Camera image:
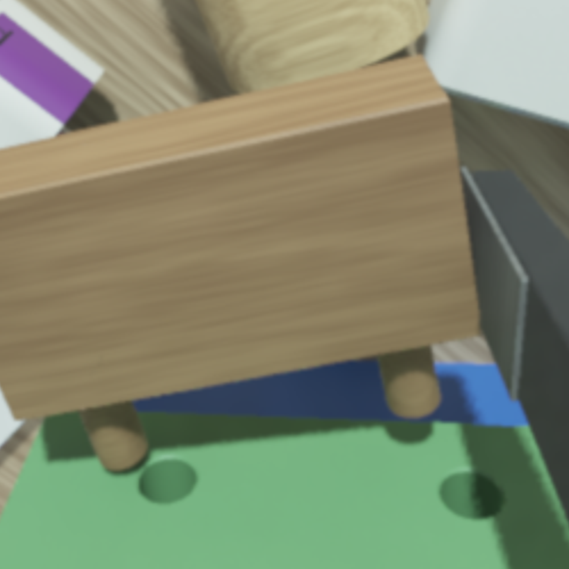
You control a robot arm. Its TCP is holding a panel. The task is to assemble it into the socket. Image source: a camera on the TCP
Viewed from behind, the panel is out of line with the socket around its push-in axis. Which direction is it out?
Counterclockwise

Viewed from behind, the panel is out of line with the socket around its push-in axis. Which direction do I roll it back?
Clockwise

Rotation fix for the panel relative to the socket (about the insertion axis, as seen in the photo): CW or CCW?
CW

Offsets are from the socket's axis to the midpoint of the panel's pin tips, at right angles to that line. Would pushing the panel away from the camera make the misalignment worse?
Yes

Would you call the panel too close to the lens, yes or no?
No

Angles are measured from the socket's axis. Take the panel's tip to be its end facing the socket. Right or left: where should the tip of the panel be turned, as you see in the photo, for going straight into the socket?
left

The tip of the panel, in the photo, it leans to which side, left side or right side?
right

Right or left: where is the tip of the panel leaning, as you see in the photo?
right

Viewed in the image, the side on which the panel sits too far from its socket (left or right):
Left
